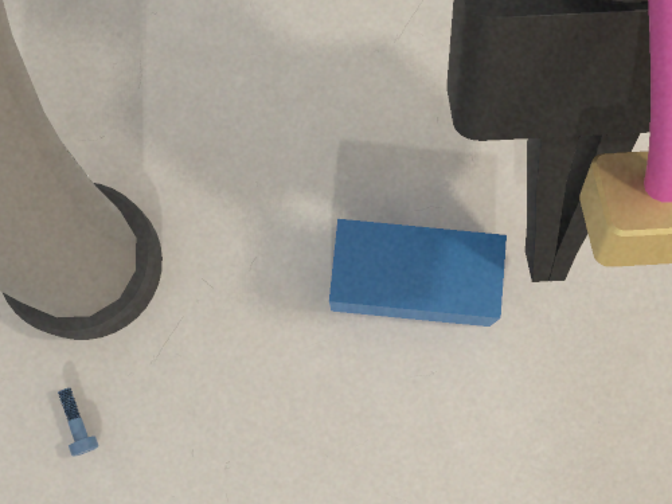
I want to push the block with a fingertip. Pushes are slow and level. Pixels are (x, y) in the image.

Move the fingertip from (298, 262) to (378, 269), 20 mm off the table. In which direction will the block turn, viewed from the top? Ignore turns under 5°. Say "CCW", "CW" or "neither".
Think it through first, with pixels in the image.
In the image, it goes mostly right.
The center of mass is at (415, 274).
The push's line passes through the center of mass.
Pushing right, through the center of mass, slides it with almost no turn.
Answer: neither
